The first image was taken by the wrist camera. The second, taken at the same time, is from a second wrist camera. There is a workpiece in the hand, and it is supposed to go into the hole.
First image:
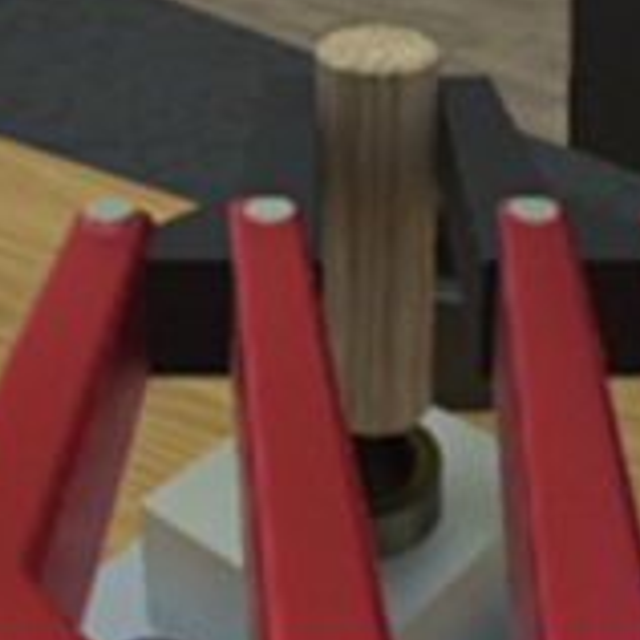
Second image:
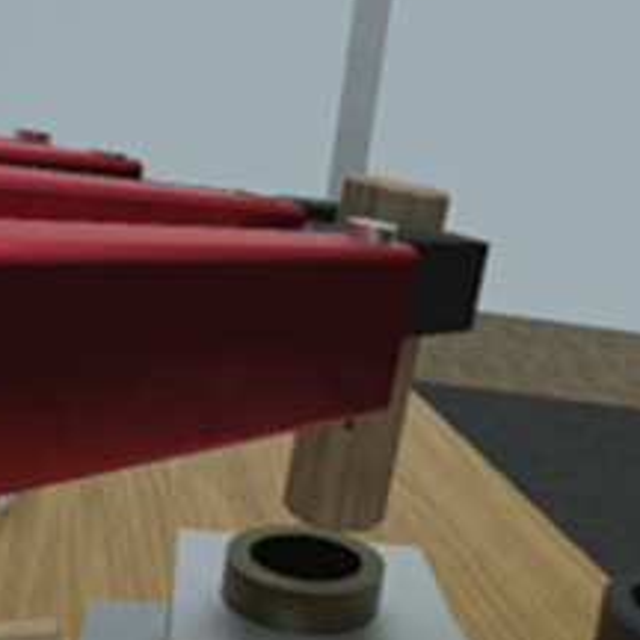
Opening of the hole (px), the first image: (352, 458)
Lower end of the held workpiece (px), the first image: (372, 402)
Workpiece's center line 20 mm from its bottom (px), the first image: (374, 258)
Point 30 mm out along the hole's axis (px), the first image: (345, 246)
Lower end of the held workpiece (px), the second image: (332, 512)
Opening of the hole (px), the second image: (306, 556)
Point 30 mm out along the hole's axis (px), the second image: (336, 353)
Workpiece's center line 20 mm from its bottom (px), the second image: (359, 377)
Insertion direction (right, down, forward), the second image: [-0.15, 0.98, 0.11]
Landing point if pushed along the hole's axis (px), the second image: (325, 562)
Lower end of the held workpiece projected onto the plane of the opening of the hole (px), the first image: (373, 453)
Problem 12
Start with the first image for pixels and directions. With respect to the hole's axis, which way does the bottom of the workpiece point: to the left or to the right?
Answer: Left
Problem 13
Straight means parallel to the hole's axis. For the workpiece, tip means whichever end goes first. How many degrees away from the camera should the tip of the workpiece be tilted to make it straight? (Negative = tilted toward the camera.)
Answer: 2°
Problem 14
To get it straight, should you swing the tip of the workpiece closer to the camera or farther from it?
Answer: farther
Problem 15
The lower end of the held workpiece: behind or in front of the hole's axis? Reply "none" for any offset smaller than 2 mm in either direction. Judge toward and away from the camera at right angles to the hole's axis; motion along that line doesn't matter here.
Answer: none
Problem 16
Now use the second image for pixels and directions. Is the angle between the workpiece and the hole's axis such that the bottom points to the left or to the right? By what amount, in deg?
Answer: 3 degrees left
